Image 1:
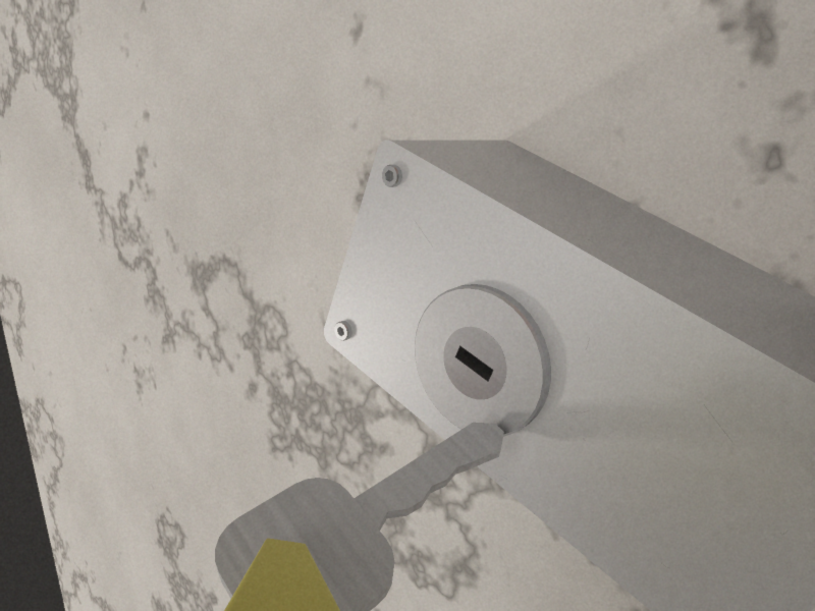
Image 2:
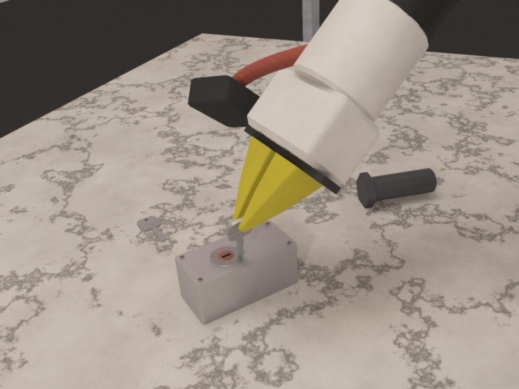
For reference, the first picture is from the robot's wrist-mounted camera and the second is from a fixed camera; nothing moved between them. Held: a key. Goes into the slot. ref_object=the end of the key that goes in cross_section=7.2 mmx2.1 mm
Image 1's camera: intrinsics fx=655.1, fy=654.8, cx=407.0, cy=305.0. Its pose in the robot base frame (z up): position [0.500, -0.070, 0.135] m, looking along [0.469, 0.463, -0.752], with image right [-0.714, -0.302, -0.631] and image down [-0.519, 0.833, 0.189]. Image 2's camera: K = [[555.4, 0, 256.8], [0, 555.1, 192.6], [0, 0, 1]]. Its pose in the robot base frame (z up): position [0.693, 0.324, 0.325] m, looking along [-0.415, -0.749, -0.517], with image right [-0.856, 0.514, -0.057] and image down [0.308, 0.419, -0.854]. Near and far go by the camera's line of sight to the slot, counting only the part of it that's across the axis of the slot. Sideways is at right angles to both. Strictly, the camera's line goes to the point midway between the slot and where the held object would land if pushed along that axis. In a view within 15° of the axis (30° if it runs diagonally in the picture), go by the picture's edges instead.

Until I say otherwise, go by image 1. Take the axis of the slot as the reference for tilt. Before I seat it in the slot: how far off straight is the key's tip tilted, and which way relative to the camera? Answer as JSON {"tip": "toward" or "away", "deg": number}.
{"tip": "toward", "deg": 20}
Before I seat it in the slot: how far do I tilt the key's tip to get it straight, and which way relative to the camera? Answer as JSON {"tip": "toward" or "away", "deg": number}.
{"tip": "away", "deg": 20}
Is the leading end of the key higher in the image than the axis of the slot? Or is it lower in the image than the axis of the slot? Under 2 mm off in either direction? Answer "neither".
lower
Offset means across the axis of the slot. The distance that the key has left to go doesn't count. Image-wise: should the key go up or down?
Up
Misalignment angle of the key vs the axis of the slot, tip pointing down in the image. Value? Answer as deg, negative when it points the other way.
-3
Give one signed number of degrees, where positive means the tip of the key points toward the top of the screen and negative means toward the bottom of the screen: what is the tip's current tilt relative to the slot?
3
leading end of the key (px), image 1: [498, 431]
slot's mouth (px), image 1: [474, 363]
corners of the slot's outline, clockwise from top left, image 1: [460, 345], [494, 369], [488, 382], [455, 357]
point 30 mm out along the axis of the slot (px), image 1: [355, 418]
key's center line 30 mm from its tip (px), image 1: [356, 526]
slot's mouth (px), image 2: [226, 255]
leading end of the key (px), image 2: [240, 255]
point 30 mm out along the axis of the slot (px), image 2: [223, 225]
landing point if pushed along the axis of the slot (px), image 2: [240, 256]
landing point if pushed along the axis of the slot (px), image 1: [500, 430]
